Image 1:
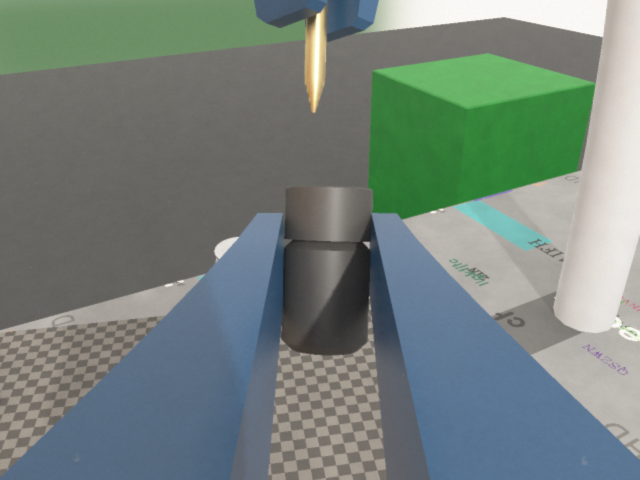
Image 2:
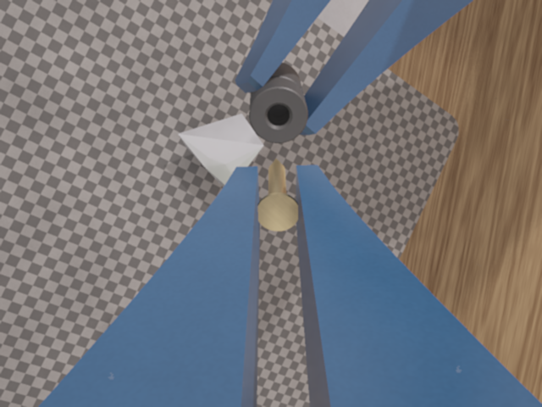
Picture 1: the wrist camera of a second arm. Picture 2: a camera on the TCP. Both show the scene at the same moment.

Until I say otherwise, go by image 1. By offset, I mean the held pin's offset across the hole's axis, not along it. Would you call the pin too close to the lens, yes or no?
No
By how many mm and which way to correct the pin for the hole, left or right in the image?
4 mm right
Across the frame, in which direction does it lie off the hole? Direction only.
left
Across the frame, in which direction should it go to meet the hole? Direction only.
right
